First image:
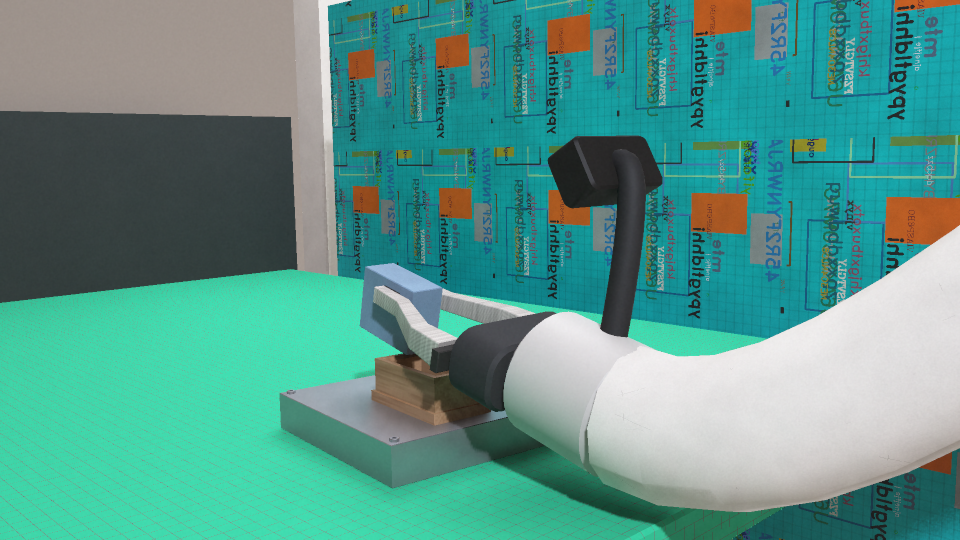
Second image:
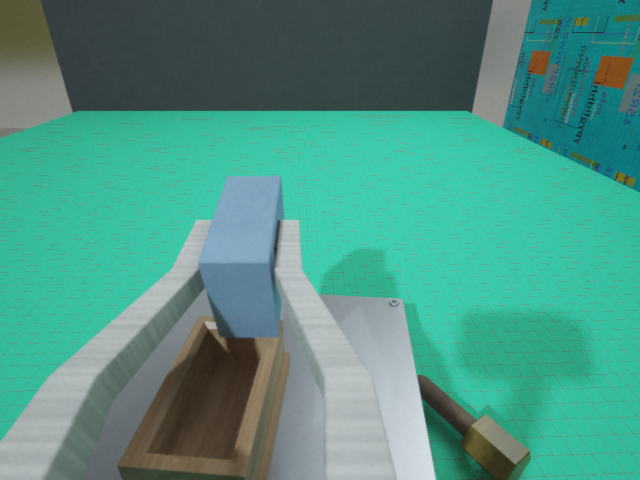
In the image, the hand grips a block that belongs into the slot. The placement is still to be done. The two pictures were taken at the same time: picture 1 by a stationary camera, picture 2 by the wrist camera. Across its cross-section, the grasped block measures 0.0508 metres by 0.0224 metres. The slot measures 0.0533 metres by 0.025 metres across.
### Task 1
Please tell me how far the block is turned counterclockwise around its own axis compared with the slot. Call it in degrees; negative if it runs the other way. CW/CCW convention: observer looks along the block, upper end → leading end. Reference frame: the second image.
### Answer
4

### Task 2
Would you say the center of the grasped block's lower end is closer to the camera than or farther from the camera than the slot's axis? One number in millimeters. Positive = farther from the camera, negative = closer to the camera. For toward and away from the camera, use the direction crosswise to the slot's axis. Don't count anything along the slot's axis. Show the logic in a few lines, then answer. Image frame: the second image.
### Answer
The second image: leading end at (257,288), slot at (216,378)
The first image: leading end at (396,338), slot at (428,362)
Let g be the gap along the axis, d the offset away from the second image's camera, and s the offset to the right in the second image
s ≈ 19.0 mm
In the second image it looks 32.0 mm out along the axis: 0.69 g + 0.72 d - 0.07 s = 32.0
In the first image it looks 16.3 mm out along the axis: 0.97 g + 0.14 d + 0.18 s = 16.3
Solving: g = 7.7 mm, d = 39.0 mm
Final answer: 39.0

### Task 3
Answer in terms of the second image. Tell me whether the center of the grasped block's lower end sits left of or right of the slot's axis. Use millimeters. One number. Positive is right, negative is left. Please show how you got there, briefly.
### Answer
Leading end at (257,288), slot at (216,378)
Gap along the axis ≈ 7.6 mm
Pushed straight in, it lands at (258,302)
Its miss has a component of 49.6 px right
Scale that way ≈ 2.61 px/mm
Offset = 49.6 / 2.61 = 19.0 mm
Final answer: 19.0

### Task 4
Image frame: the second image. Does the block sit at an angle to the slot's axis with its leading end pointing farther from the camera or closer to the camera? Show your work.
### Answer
If it were straight, the block would be seen about 55° from end-on
It's seen about 42° from end-on
Its upper end leans 55 - 42 = 13° closer to the camera, so its leading end points farther from the camera
Final answer: farther

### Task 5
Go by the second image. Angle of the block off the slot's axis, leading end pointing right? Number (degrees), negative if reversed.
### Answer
4

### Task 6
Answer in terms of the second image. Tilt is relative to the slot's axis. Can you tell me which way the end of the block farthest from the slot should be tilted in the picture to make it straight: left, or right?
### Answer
Right

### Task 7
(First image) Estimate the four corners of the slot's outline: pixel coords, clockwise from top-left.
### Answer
(386,358), (421,352), (472,367), (436,374)

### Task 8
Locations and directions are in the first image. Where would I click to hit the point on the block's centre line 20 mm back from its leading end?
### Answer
(399,308)

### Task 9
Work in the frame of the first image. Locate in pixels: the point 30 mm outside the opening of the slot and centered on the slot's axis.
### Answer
(427,313)

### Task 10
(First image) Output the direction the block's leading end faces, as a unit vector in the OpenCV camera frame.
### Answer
[-0.13, 0.95, 0.29]

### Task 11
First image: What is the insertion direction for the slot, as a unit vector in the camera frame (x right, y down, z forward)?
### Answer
[0.02, 0.99, 0.13]

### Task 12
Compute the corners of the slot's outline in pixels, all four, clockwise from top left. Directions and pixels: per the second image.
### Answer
(207,324), (267,328), (230,455), (145,448)

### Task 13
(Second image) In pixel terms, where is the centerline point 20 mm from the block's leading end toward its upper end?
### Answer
(251,255)

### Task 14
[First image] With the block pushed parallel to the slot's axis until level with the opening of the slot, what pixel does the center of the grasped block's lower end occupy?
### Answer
(397,349)

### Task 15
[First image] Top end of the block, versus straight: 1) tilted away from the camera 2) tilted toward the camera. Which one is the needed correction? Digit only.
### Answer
1

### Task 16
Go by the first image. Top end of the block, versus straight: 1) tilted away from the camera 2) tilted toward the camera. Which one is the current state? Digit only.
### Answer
2
